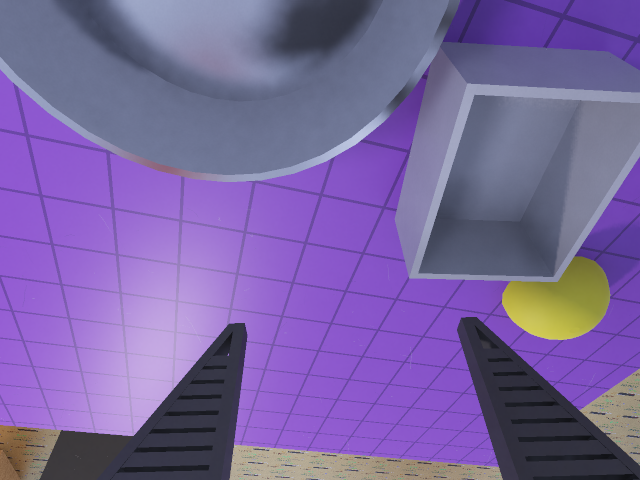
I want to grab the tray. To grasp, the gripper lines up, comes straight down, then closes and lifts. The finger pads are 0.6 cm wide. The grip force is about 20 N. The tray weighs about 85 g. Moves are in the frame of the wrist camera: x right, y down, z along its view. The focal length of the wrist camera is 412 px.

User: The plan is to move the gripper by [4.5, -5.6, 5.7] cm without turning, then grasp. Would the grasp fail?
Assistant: No

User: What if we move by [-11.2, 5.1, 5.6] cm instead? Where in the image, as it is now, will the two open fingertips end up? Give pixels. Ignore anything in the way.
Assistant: [17, 415] and [165, 411]

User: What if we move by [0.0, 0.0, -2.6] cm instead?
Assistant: [226, 352] and [495, 345]
